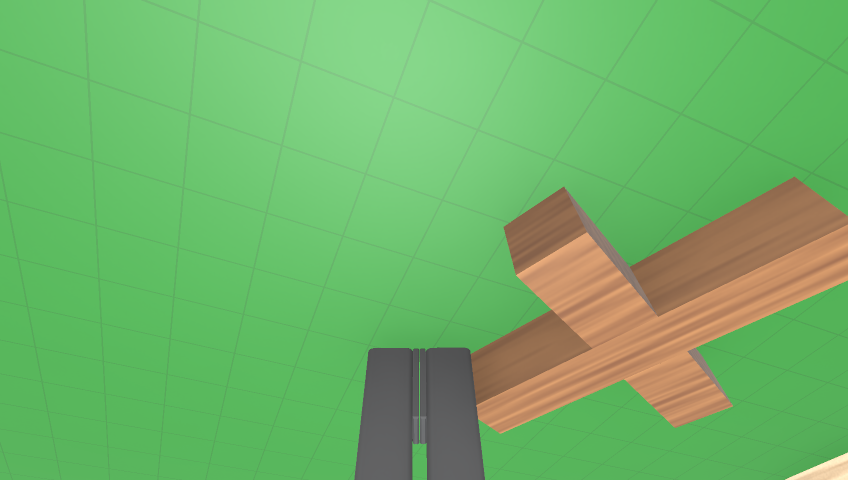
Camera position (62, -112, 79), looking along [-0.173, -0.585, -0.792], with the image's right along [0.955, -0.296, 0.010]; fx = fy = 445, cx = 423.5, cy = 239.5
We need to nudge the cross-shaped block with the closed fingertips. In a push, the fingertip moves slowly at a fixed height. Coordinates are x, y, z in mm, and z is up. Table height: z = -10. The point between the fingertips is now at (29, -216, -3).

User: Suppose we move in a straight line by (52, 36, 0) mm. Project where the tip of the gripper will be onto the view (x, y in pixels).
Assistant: (585, 225)

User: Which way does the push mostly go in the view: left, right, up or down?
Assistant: right

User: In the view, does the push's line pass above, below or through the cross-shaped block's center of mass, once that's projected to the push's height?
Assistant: Above it

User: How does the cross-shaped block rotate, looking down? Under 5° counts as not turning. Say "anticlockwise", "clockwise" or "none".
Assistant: clockwise
